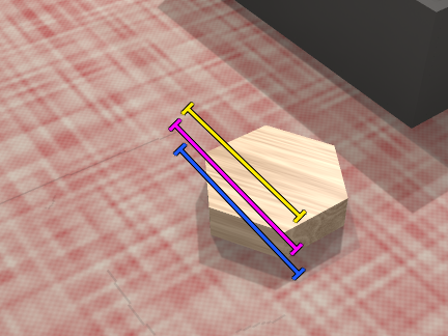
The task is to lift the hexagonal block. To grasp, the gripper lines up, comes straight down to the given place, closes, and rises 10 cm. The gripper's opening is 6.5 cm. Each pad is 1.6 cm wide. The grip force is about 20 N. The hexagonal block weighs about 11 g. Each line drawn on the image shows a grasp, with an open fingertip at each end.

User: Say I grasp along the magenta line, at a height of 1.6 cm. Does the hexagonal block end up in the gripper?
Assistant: No.
